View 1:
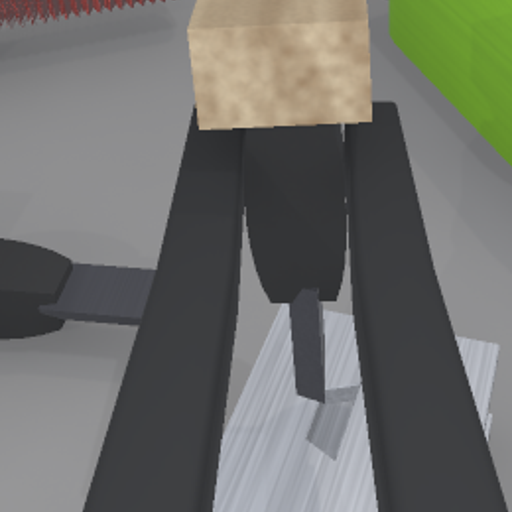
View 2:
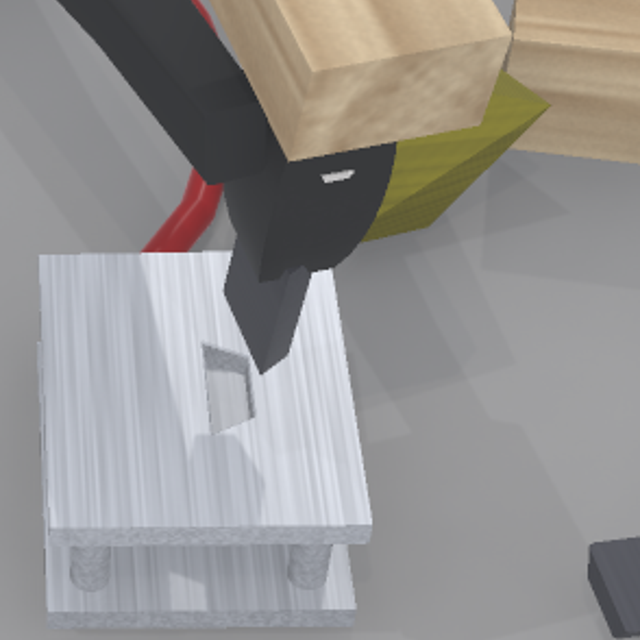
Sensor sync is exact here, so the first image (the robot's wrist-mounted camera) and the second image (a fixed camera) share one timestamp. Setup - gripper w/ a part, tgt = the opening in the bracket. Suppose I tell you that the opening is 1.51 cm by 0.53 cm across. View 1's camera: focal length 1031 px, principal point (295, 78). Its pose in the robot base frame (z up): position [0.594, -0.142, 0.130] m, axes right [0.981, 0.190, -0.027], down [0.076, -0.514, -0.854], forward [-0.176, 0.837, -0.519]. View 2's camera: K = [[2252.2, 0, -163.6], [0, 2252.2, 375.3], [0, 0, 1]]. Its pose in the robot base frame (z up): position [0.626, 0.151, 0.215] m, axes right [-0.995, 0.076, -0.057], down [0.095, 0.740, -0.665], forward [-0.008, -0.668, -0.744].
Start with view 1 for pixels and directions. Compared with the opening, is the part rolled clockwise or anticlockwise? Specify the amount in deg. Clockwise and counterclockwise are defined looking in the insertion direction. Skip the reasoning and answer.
Anticlockwise, 16°
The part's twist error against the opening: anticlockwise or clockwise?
The twist error is anticlockwise.
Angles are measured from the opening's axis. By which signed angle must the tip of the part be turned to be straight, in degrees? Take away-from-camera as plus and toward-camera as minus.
+7°
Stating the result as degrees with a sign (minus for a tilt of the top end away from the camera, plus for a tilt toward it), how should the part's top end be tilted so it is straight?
+7°
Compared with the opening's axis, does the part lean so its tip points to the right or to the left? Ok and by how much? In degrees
Right, 2°
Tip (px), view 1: (311, 374)
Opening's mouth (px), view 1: (331, 416)
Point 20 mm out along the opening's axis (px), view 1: (330, 322)
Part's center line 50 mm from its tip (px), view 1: (288, 75)
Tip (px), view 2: (257, 331)
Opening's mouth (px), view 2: (229, 386)
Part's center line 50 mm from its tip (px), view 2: (335, 45)
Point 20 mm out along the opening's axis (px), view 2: (241, 275)
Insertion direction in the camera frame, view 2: [0.06, 0.67, 0.74]
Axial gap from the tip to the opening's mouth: 9.2 mm
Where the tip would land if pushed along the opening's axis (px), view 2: (251, 381)
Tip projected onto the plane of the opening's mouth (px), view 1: (312, 416)
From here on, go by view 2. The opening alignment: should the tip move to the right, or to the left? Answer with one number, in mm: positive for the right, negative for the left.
-2.7
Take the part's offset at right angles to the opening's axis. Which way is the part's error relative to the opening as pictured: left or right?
Right
